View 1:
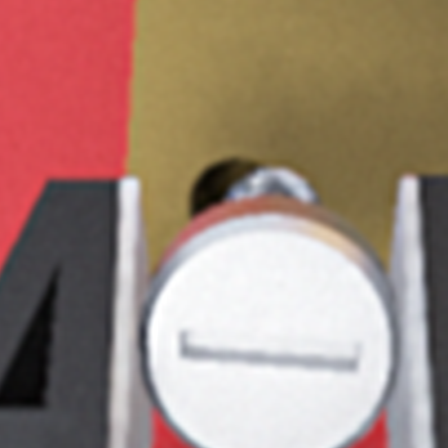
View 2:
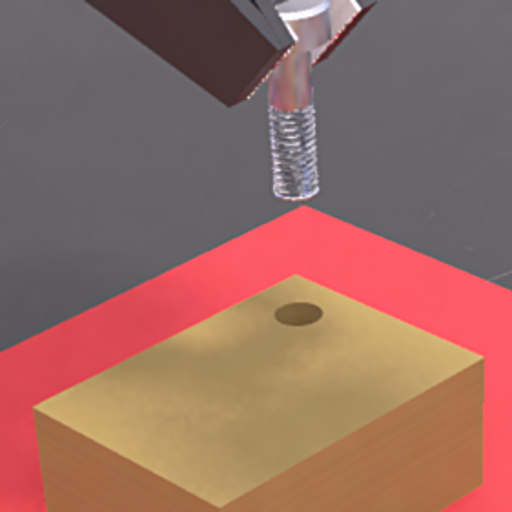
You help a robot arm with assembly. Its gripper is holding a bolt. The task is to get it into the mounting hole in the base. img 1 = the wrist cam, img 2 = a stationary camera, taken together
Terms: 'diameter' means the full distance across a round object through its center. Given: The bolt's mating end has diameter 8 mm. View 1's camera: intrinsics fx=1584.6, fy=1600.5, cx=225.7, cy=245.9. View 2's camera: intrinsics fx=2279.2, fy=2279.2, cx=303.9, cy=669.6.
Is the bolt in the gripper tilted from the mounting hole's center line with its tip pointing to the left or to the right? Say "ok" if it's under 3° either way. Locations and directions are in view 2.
ok

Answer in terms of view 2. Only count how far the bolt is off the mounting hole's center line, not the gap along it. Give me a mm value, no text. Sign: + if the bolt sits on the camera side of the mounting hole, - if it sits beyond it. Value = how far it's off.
5.4

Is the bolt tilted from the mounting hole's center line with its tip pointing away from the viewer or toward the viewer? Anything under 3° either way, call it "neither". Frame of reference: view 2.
neither
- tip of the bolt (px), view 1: (273, 218)
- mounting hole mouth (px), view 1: (235, 205)
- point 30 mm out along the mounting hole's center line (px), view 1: (228, 279)
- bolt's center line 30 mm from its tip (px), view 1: (269, 326)
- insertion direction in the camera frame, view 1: [0.03, -0.21, 0.98]
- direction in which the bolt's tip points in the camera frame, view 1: [0.04, -0.23, 0.97]
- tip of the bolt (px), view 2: (296, 192)
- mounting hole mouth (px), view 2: (298, 314)
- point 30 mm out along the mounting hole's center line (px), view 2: (290, 164)
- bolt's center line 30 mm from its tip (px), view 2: (286, 26)
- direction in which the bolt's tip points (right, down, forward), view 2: [0.05, 0.80, 0.59]
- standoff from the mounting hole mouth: 27.2 mm
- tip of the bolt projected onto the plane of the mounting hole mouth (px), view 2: (303, 328)
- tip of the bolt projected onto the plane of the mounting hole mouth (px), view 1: (272, 162)
